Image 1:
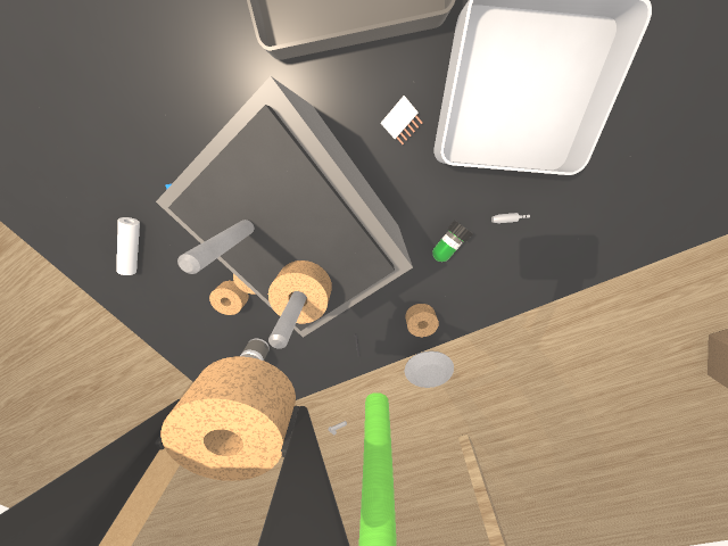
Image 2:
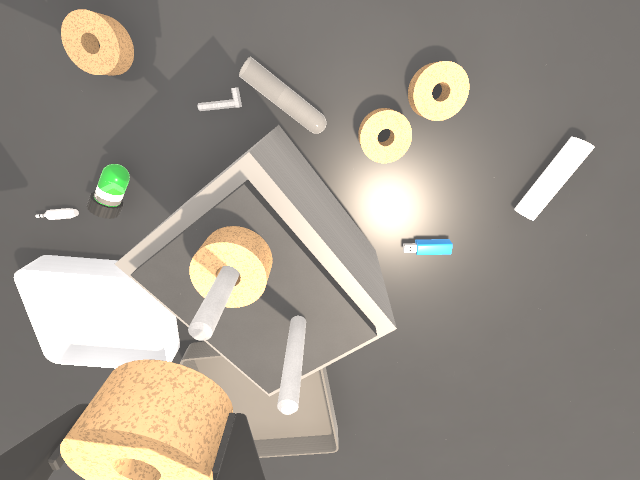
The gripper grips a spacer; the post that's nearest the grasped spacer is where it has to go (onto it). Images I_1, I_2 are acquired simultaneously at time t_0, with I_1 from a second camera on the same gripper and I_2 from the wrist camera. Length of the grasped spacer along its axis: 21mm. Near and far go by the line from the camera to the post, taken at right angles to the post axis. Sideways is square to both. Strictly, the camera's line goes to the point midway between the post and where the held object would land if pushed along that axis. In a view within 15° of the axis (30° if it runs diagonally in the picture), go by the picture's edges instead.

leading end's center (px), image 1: (246,395)
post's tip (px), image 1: (276,344)
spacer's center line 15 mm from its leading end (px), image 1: (231,427)
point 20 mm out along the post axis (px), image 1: (262,373)
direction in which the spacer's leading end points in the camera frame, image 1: [-0.03, -0.36, 0.93]
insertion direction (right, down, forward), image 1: [0.03, -0.45, 0.90]
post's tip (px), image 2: (198,334)
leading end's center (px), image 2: (171,400)
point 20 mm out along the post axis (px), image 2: (179,373)
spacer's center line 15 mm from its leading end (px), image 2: (147,448)
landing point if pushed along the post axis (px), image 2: (204,334)
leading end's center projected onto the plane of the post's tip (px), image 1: (272,344)
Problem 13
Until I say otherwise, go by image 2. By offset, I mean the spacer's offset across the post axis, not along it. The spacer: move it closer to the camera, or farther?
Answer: Farther
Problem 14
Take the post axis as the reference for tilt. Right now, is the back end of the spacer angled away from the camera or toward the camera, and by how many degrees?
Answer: Away from the camera, 6.5 degrees
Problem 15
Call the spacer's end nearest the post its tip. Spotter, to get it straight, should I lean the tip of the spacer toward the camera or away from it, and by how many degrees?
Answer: Away from the camera, 6.5°
